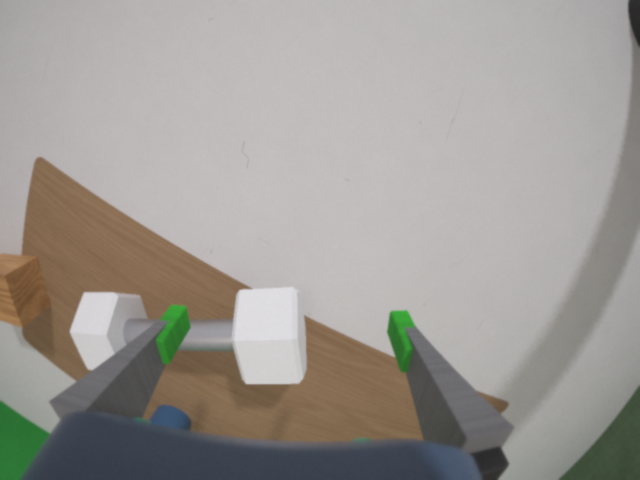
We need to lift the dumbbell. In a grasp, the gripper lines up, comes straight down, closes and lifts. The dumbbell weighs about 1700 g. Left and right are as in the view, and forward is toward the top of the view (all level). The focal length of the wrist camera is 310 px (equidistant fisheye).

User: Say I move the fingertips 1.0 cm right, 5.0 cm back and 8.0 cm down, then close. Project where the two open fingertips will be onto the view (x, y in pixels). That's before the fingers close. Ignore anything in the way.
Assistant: (259, 317) and (370, 318)

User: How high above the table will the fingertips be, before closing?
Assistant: 3.8 cm

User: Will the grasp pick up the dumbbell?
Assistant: No.
